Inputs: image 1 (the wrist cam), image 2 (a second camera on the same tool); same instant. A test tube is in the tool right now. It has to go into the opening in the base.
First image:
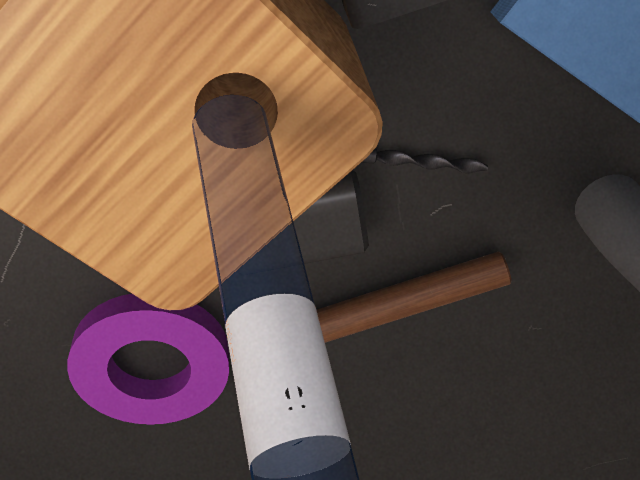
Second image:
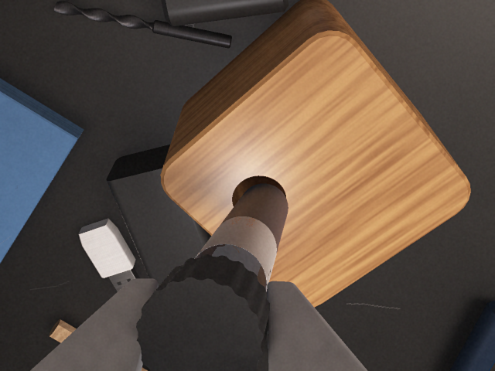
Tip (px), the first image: (229, 120)
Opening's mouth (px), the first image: (236, 111)
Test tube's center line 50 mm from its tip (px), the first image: (271, 318)
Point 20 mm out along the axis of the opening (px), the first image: (237, 155)
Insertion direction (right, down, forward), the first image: [-0.10, -0.57, 0.81]
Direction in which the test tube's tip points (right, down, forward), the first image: [-0.22, -0.79, 0.58]
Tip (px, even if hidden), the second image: (264, 207)
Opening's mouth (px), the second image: (259, 199)
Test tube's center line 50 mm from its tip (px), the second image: (243, 248)
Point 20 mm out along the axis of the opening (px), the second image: (259, 232)
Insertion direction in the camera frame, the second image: [0.01, -0.47, 0.88]
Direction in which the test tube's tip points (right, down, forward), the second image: [0.13, -0.16, 0.98]
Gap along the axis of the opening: 4.4 mm
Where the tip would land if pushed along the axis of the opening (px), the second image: (263, 200)
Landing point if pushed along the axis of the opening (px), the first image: (229, 111)
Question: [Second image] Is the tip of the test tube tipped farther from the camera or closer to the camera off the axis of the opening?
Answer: Farther
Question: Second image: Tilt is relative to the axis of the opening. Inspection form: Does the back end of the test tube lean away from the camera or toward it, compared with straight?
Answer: The back end leans 18° toward the camera.
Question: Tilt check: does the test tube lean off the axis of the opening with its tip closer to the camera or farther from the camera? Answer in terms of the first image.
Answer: Closer
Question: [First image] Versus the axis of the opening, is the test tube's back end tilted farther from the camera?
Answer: Yes
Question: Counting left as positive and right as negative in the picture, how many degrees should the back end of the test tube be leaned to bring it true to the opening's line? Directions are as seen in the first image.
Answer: 8°
